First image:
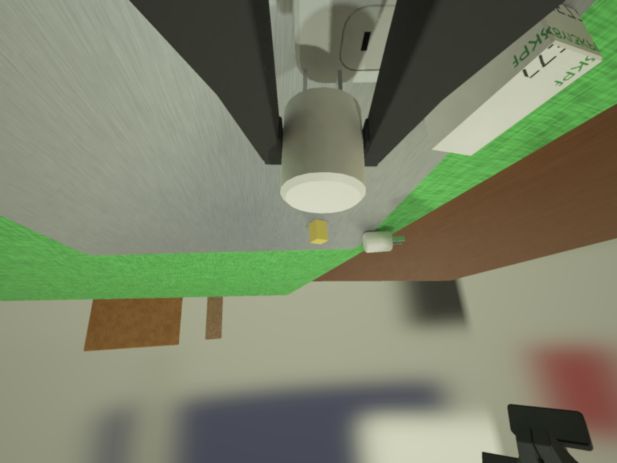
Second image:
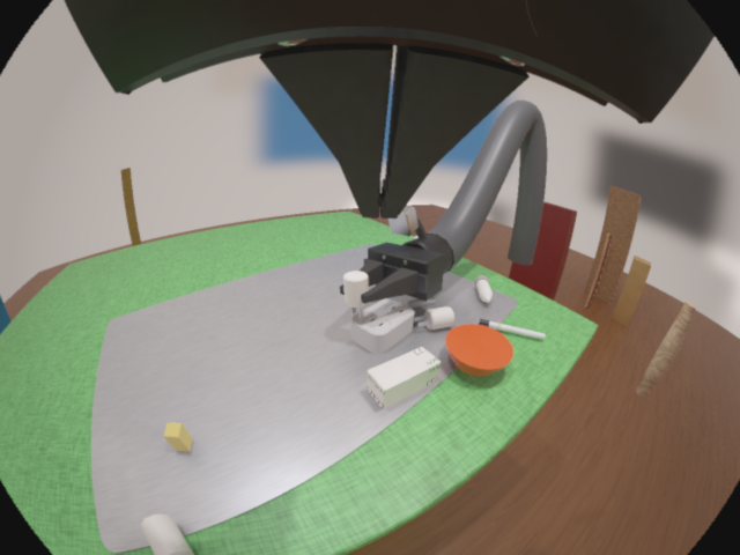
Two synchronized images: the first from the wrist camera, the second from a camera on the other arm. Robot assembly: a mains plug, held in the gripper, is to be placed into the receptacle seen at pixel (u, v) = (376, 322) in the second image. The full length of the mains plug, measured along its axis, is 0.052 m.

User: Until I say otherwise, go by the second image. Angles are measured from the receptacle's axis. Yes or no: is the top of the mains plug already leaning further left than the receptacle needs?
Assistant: yes
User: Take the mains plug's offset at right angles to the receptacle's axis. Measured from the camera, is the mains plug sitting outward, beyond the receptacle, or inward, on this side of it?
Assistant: Outward
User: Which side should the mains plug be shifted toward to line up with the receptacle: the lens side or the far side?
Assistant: the lens side
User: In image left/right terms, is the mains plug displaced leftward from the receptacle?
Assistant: Yes
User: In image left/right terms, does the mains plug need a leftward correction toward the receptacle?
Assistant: No
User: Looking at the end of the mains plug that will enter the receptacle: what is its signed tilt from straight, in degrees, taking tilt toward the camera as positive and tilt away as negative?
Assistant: 2.4°
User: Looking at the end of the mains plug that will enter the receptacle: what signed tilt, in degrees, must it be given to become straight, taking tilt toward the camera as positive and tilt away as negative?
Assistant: -2.4°
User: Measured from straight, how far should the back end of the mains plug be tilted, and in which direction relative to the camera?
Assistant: 2.4°, toward the camera
